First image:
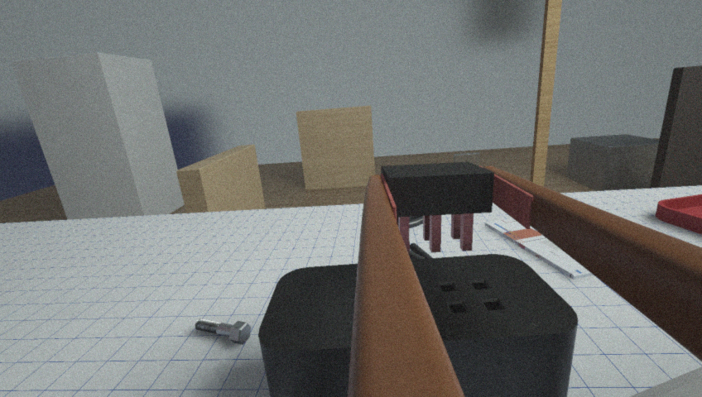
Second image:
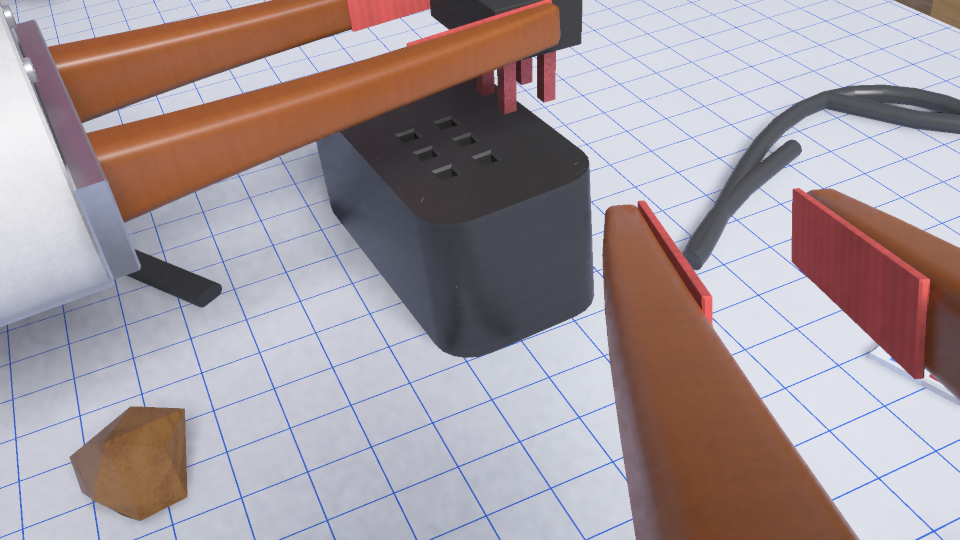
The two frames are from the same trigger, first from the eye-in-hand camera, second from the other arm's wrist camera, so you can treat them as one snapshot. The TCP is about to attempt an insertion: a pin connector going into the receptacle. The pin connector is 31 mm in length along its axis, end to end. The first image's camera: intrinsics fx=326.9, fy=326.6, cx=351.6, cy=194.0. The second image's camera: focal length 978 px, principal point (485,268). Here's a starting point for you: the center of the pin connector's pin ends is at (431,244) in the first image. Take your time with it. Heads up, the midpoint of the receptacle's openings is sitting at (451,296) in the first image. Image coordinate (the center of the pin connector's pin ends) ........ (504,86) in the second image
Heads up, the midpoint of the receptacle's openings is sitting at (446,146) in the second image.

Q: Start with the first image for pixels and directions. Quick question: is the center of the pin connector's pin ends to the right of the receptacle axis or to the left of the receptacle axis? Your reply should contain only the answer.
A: left
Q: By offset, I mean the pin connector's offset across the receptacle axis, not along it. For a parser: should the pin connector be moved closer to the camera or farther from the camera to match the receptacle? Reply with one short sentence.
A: It should be moved closer to the camera.
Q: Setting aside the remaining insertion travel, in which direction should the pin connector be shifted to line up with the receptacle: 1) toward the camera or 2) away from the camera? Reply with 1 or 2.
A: 1
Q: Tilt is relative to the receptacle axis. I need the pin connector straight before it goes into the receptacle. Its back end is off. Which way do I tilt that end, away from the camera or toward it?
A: Toward the camera.
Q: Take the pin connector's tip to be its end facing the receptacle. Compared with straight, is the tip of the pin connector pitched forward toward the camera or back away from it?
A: The tip is pitched forward toward the camera.
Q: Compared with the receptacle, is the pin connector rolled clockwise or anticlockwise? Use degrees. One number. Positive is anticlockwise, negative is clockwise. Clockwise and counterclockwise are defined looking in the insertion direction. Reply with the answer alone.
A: 0
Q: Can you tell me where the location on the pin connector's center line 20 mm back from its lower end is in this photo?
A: (431,197)
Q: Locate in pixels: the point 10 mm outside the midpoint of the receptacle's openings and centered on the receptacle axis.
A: (452,271)
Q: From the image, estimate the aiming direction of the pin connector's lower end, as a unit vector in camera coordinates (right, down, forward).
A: [0.05, 0.97, 0.24]
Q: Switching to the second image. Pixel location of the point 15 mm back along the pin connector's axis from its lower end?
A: (503,35)
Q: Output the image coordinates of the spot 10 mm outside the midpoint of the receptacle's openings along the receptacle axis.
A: (442,114)
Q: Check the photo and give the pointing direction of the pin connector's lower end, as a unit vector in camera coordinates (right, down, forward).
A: [0.03, 0.79, 0.61]
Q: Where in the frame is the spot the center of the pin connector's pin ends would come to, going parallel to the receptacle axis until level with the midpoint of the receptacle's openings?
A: (508,120)
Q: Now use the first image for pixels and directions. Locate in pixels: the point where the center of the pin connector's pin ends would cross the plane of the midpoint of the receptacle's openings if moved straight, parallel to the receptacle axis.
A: (431,267)
